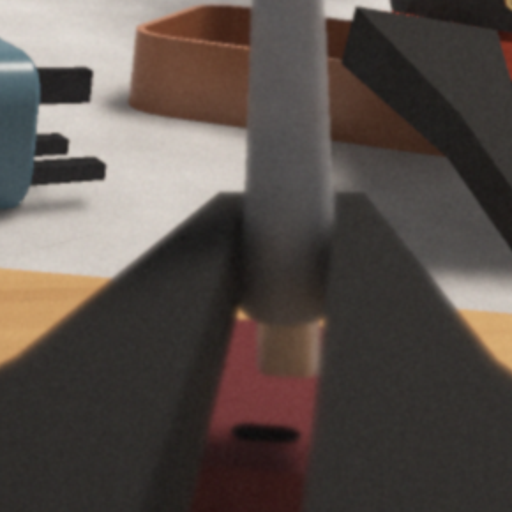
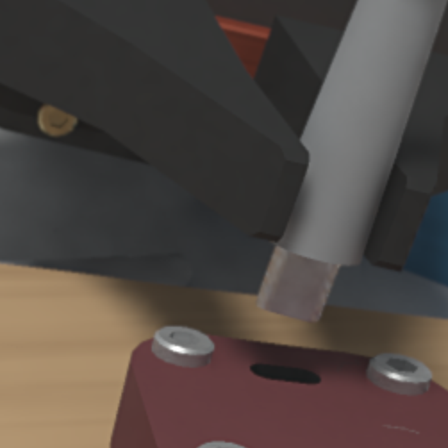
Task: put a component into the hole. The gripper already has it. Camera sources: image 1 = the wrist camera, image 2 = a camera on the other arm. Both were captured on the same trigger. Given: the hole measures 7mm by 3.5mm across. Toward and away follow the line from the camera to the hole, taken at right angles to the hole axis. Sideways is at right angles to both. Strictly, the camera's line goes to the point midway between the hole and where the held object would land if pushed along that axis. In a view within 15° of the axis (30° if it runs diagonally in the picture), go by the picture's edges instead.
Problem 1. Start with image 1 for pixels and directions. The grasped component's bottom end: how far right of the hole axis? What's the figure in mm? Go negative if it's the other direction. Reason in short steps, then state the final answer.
Tip at (288, 370), hole at (265, 433)
Gap along the axis ≈ 6.5 mm
Pushed straight in, it lands at (281, 434)
Its miss has a component of 15.6 px right
Scale that way ≈ 10.13 px/mm
Offset = 15.6 / 10.13 = 1.5 mm
Final answer: 1.5

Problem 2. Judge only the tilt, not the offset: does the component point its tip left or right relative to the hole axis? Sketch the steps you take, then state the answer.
Tip at (288, 370)
30 mm back along its center line: (288, 74)
If it were straight, that would be at (321, 70)
The difference has a component of 32.4 px left
At about 10.43 px/mm, that's 32.4 / 10.43 = 3.1 mm
Its tail end leans asin(3.1 / 30) = 6° that way, so its tip points right
Final answer: right

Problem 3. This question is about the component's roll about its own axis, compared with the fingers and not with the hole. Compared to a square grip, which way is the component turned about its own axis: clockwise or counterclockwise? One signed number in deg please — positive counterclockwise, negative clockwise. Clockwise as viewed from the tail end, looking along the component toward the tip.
-5

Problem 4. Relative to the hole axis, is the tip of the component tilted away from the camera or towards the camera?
away

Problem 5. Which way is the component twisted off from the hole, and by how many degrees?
Clockwise, 7°
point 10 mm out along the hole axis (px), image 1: (276, 334)
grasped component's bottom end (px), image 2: (286, 312)
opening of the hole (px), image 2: (285, 373)
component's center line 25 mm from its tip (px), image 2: (378, 64)
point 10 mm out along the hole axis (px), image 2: (311, 282)
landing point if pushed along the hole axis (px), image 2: (269, 371)

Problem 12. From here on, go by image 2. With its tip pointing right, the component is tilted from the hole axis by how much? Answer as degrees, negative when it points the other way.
-4
